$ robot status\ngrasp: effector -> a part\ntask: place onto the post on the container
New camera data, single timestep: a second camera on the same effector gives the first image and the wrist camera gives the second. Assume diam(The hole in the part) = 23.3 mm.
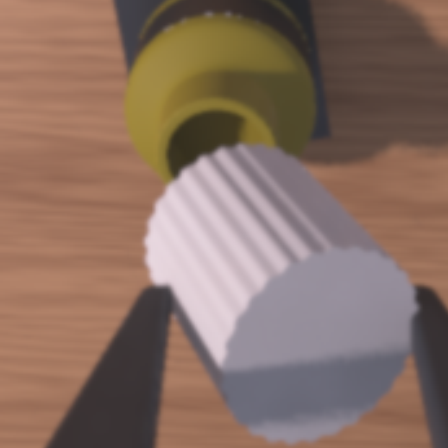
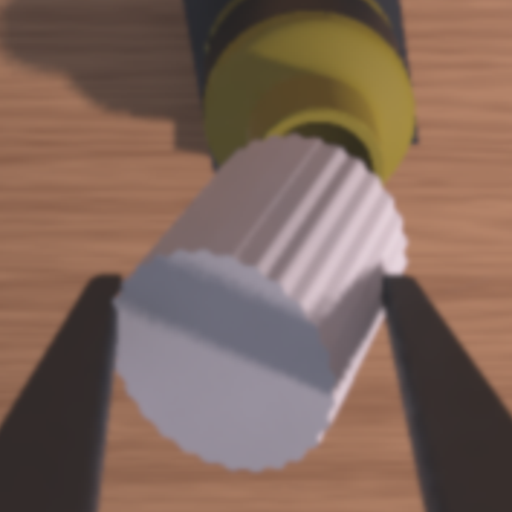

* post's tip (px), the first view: (216, 155)
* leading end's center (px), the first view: (234, 229)
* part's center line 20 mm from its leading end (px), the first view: (287, 300)
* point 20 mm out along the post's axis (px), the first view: (212, 216)
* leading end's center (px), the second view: (305, 230)
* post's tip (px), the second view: (317, 172)
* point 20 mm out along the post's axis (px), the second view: (328, 243)
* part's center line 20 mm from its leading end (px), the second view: (252, 309)
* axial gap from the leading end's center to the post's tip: 20 mm
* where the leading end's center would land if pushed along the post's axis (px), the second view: (296, 159)
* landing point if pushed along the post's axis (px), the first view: (236, 167)

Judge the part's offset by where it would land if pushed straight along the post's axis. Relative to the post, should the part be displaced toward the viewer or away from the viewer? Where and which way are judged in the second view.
Away from the viewer

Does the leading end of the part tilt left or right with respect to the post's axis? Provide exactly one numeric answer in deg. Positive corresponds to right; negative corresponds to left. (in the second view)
+23

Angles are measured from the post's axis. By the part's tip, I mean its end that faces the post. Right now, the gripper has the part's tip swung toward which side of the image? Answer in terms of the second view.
Right

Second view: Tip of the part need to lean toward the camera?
Yes

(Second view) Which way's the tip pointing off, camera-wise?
Away from the camera.
